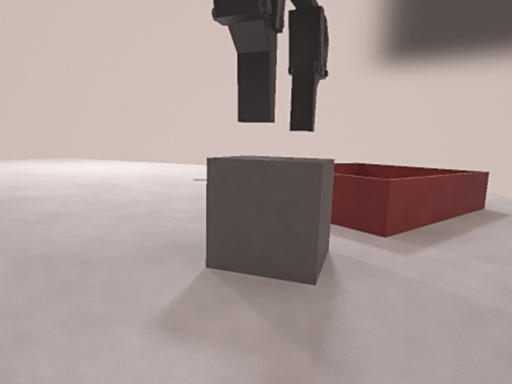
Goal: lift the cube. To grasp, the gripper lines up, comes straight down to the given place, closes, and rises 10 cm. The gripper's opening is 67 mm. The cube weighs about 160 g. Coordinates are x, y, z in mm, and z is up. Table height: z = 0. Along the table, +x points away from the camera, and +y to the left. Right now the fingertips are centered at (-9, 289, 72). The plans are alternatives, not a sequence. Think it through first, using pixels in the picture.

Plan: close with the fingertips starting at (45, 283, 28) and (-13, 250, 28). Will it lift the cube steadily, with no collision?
Open fingertips: (282, 195) and (353, 214)
Their height above the table: 28 mm
Way in: clear.
The fingers overlap it by 28 mm from their tips.
They meet a corner or a slope.
That's too steep for friction to hold.
Answer: No

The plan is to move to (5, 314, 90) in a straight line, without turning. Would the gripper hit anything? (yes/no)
Path of the gripper's tip: (283, 127) to (238, 96)
Height above the table: 72 mm to 90 mm
Nothing is in the way.
Answer: no
